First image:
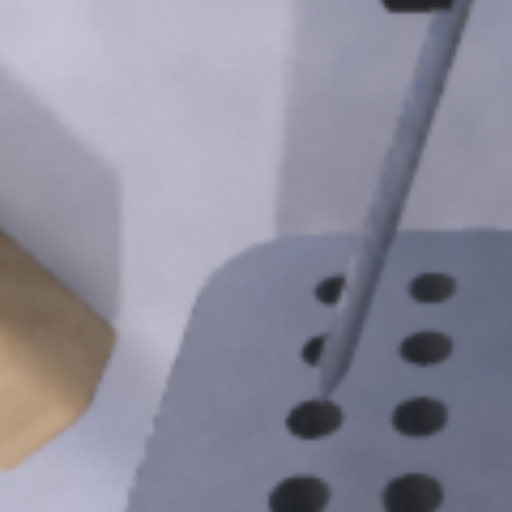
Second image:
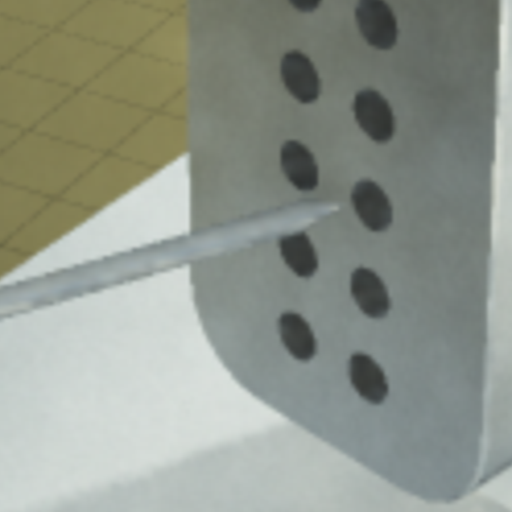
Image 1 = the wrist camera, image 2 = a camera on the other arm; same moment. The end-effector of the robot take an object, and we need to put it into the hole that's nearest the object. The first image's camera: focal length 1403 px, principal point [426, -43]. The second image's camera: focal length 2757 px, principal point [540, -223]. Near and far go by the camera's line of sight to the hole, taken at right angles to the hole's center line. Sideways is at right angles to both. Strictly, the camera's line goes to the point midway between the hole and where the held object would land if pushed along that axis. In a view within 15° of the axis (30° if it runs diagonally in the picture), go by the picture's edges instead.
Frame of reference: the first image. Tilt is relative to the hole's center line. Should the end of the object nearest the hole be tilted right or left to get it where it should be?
right

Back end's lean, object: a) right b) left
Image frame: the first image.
a

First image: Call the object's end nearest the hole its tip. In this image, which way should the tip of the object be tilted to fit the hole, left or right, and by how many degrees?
Right, 21 degrees

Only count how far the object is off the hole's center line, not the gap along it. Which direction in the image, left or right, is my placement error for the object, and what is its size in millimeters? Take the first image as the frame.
Right, 0.8 mm

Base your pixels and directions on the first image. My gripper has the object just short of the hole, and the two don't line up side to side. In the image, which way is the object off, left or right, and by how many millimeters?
Right, 0.8 mm

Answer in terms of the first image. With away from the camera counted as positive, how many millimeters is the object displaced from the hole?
-1.1 mm
